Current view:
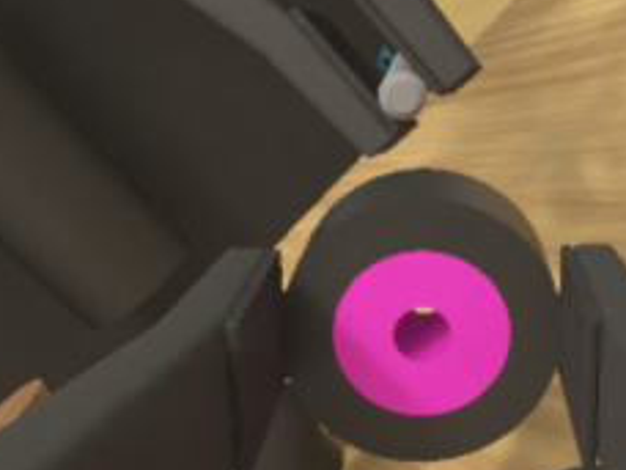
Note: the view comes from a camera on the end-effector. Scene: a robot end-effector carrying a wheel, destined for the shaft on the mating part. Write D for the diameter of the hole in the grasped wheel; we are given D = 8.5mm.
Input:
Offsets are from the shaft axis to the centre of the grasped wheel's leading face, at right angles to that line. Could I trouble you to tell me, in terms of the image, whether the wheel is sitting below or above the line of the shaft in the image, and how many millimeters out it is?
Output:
Below, 29.8 mm
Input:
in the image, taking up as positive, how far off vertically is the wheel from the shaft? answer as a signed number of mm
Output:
-29.8 mm
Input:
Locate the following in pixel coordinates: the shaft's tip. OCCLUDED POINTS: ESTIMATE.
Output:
(402, 97)
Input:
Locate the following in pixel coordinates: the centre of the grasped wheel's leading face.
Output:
(425, 288)
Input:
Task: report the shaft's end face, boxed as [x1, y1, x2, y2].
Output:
[386, 81, 418, 112]
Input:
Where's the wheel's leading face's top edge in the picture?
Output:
(422, 166)
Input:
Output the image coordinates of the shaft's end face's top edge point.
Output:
(402, 81)
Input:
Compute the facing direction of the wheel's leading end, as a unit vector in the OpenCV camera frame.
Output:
[-0.07, -0.24, 0.97]
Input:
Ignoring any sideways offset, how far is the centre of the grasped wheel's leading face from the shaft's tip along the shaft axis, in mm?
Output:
Hard to tell from nearly end-on: probably 6 to 23 mm. A side view would settle it.
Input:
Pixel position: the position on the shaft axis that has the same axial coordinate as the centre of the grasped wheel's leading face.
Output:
(399, 108)
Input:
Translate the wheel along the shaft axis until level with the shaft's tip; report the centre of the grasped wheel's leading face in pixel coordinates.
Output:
(426, 264)
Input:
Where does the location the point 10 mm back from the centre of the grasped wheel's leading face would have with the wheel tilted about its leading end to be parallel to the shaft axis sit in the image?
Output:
(423, 311)
